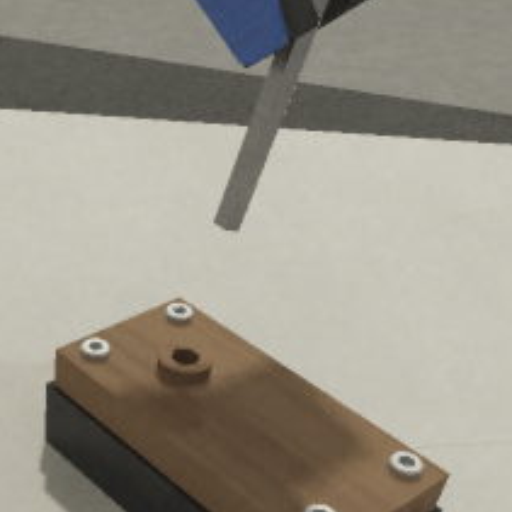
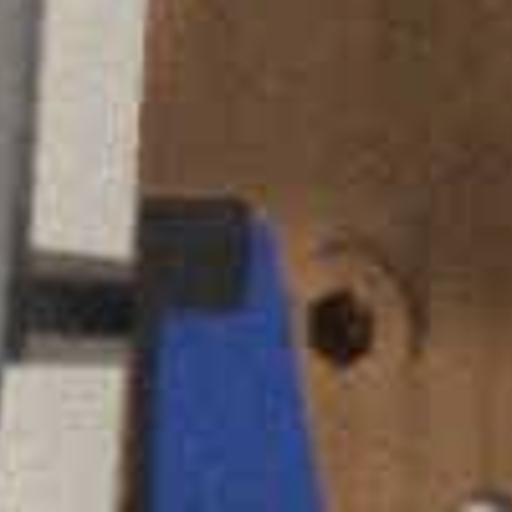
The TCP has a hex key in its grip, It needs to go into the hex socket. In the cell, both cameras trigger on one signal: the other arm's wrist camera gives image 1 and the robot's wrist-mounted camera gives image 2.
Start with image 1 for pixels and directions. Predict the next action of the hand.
Tilt the hex key's rear end 10° left and 4° towards the camera, pivoting on its tip. Turn it 3° clockwise, as seen from its rear end. Shift the hex key 3 mm left. Then push it straight in.
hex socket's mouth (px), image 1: (185, 356)
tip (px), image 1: (226, 225)
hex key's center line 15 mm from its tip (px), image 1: (259, 138)
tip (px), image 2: (267, 321)
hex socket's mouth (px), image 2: (342, 328)
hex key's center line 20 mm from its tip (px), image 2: (162, 314)
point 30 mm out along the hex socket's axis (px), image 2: (294, 372)
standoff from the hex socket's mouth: 27 mm
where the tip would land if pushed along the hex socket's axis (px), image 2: (315, 289)
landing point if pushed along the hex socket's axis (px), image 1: (202, 358)
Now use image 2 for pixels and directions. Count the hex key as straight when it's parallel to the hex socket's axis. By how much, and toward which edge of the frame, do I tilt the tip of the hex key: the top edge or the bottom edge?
5° toward the top edge
